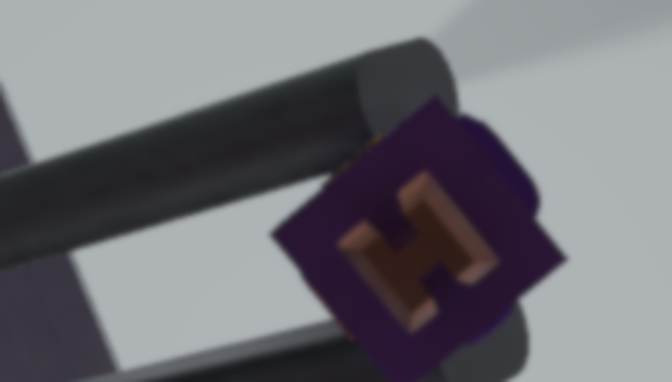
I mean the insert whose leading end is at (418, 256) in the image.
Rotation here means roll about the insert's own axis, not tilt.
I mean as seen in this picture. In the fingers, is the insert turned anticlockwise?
Yes
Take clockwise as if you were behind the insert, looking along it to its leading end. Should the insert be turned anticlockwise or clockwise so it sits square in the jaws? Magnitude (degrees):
Anticlockwise, 22 degrees
